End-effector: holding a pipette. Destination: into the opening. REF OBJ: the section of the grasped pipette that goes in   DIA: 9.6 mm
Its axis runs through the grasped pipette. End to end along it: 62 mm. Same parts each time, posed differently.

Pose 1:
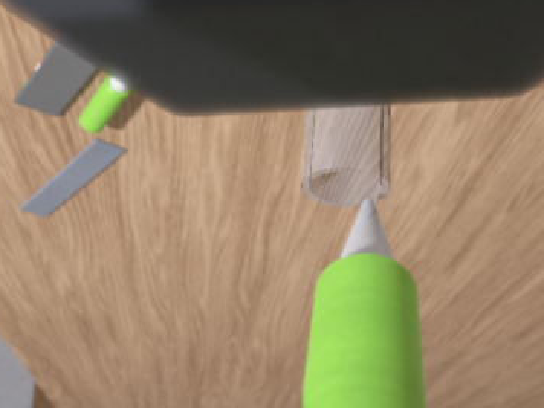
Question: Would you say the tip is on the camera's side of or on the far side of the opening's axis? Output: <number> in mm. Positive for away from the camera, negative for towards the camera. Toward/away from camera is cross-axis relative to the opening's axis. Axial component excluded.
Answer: -1.9
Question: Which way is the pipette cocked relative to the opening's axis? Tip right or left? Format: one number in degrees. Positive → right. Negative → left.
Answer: 1

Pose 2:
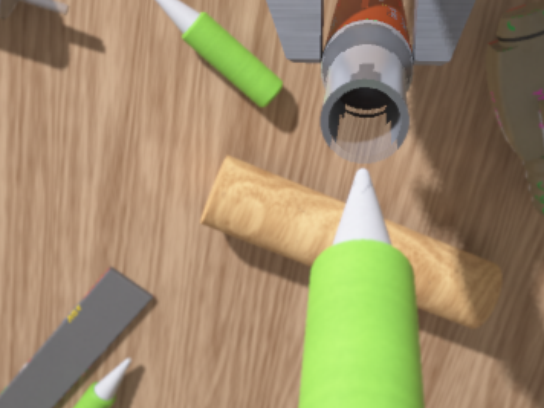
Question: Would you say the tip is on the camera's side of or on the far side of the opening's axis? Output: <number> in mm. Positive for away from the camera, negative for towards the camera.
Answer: 4.9
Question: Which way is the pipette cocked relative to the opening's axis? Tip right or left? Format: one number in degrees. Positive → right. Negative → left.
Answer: -1

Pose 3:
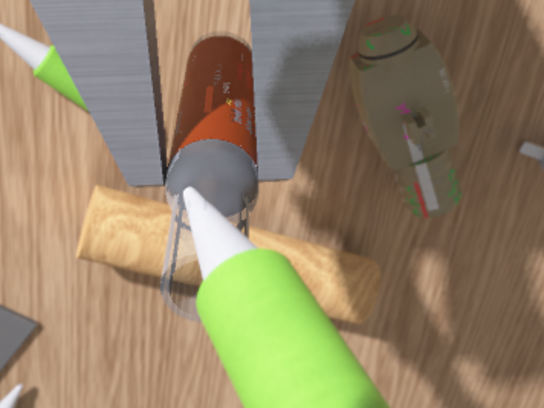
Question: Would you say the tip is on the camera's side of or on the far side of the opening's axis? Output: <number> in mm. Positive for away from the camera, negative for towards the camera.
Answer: -18.2
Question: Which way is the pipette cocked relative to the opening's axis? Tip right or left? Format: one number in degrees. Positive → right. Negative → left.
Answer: -22

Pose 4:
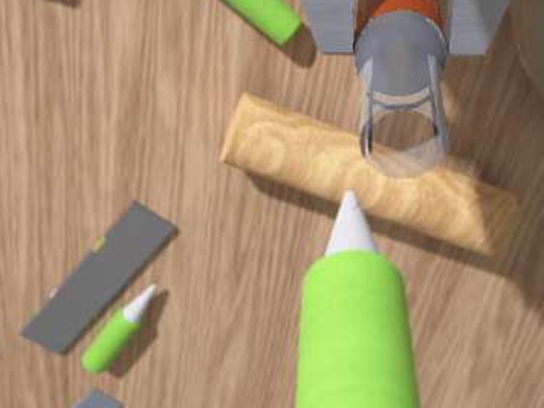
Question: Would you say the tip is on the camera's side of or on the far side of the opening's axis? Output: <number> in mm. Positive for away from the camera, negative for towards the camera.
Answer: 3.6
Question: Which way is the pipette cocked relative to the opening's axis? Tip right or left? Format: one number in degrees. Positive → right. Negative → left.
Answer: -3
